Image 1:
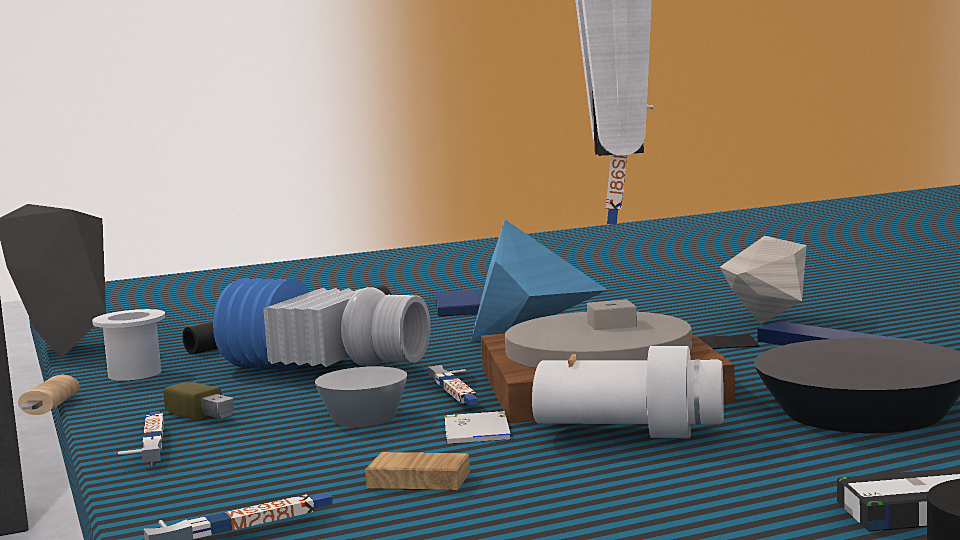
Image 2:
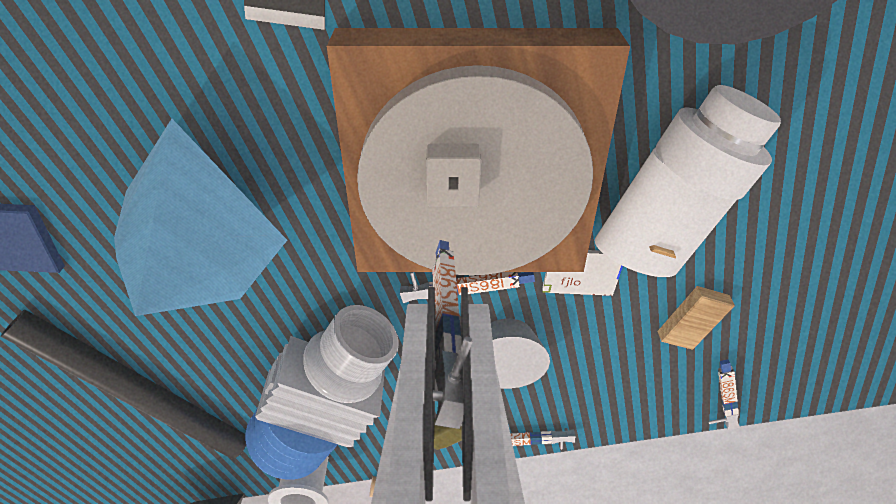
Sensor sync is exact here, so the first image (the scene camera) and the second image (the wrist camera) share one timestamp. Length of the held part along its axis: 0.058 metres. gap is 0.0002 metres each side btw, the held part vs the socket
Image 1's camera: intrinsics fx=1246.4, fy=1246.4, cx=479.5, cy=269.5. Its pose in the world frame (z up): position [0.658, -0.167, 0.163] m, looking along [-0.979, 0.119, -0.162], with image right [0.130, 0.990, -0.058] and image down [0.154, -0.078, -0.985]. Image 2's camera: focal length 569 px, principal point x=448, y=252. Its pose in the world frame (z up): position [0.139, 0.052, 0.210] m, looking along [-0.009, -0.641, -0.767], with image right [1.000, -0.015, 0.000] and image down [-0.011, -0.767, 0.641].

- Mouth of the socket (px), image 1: x=611, y=304
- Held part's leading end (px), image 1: x=611, y=223
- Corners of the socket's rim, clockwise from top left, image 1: x=605, y=304, x=615, y=303, x=617, y=304, x=606, y=305
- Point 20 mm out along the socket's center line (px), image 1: x=609, y=258
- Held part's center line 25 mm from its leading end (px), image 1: x=617, y=166
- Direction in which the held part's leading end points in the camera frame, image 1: [-0.08, 0.98, 0.18]
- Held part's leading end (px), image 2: x=442, y=246
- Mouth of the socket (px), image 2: x=453, y=183
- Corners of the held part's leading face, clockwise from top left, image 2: x=439, y=239, x=448, y=241, x=444, y=254, x=435, y=252
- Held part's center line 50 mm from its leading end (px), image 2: x=450, y=381
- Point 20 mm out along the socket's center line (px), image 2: x=454, y=221
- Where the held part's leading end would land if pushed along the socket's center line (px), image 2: x=443, y=177
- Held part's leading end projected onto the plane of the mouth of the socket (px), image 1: x=615, y=302
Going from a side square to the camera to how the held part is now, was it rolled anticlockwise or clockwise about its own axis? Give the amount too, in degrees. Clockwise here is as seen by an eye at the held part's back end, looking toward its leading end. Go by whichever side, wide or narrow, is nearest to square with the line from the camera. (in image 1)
Unclear from this view: somewhere between 15° clockwise and 34° anticlockwise. I'd look again from closer, or from another side.
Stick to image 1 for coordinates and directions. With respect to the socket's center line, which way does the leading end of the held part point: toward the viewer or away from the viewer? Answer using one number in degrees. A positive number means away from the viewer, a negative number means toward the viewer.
1
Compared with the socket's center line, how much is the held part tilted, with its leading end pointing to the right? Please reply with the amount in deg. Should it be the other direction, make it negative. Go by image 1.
-8
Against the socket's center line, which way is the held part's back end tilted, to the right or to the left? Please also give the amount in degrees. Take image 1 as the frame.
Right, 8°
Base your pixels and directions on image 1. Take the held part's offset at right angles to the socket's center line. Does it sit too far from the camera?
Yes.
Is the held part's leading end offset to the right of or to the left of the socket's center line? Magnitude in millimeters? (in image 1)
Right, 2 mm
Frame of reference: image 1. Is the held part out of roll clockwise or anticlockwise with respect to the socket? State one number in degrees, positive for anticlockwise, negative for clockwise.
-16
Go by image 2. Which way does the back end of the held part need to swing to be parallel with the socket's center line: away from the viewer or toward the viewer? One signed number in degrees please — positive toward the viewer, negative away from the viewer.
-8
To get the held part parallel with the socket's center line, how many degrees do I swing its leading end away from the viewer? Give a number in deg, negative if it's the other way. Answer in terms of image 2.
-8
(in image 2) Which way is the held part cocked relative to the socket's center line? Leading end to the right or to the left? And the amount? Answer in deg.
Left, 2°
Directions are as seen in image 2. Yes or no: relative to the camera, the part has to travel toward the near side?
No
